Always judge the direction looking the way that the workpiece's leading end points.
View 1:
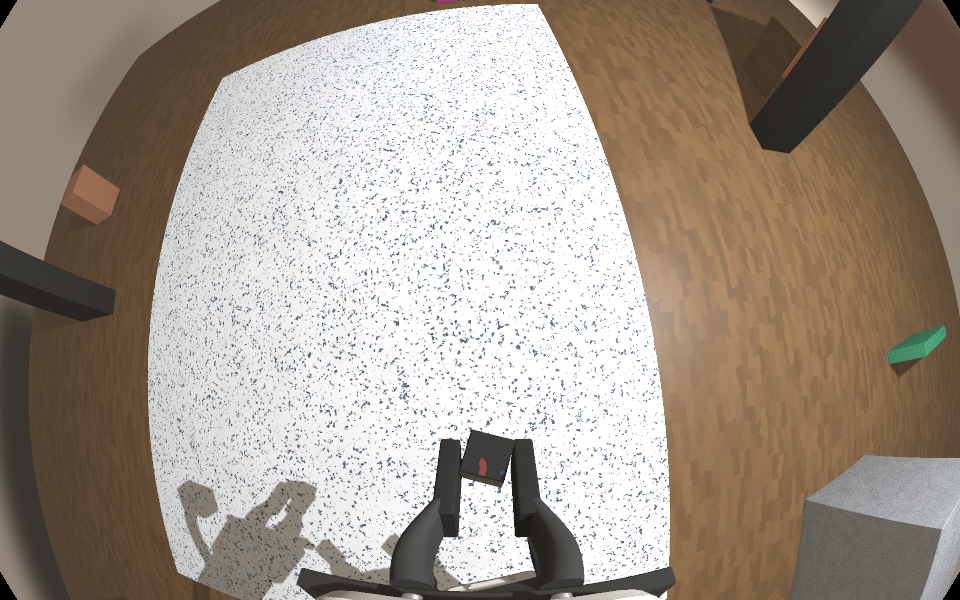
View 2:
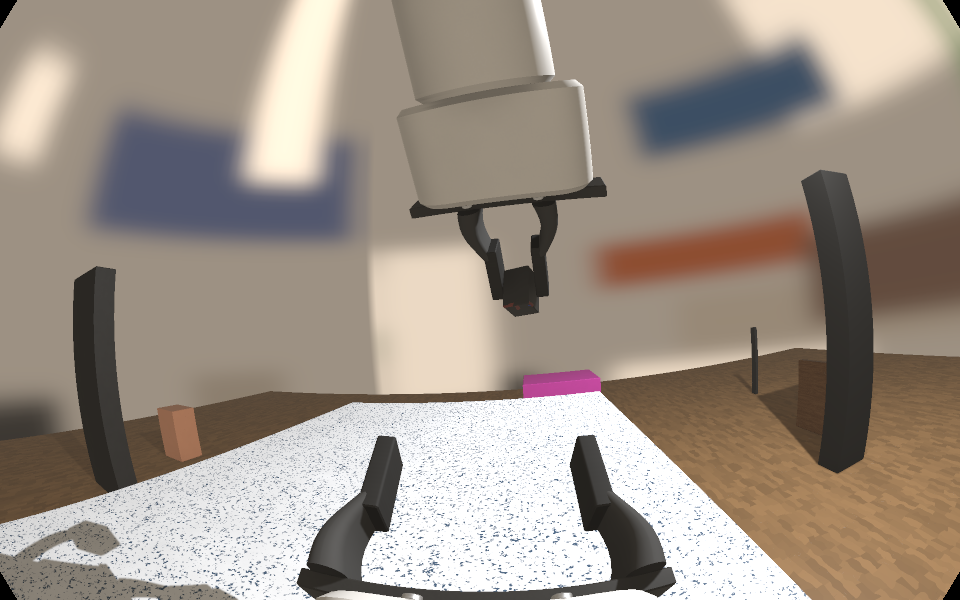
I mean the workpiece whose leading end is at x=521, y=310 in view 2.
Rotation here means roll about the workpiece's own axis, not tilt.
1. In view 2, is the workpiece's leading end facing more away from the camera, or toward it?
toward
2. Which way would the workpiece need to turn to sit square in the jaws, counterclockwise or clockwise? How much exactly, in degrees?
counterclockwise, 15 degrees
